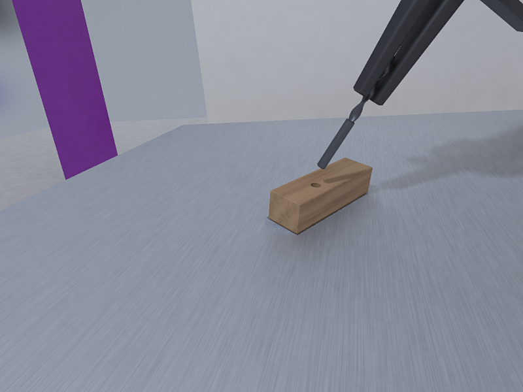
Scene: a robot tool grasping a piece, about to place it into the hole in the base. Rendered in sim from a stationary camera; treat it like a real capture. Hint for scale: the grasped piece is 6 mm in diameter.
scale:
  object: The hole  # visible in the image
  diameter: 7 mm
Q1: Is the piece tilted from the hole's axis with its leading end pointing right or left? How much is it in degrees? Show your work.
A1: Leading end at (320, 167)
30 mm back along its center line: (346, 127)
If it were straight, that would be at (326, 122)
The difference has a component of 21.0 px right
At about 1.66 px/mm, that's 21.0 / 1.66 = 12.7 mm
Its back end leans asin(12.7 / 30) = 25° that way, so its leading end points left
Final answer: left, 25°
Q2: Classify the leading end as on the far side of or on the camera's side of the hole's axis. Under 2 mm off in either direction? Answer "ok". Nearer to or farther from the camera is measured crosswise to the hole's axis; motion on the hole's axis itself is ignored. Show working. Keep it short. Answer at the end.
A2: Leading end at (320, 167), hole at (315, 185)
Gap along the axis ≈ 13.5 mm
Pushed straight in, it lands at (318, 185)
Its miss has a component of 0.1 px towards the camera
Scale that way ≈ 0.67 px/mm
Offset = 0.1 / 0.67 = 0.1 mm
Final answer: ok
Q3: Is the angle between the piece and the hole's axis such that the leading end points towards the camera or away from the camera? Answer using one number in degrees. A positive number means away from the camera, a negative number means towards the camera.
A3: -9
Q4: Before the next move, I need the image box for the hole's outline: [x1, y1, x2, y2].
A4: [310, 182, 321, 187]
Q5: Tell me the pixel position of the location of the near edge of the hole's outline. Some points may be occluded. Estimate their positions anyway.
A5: (315, 187)
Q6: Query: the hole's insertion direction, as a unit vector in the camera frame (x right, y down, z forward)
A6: [-0.04, 0.87, 0.48]
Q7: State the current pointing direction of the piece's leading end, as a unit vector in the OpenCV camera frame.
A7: [-0.48, 0.80, 0.37]
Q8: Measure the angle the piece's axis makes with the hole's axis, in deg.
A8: 27°
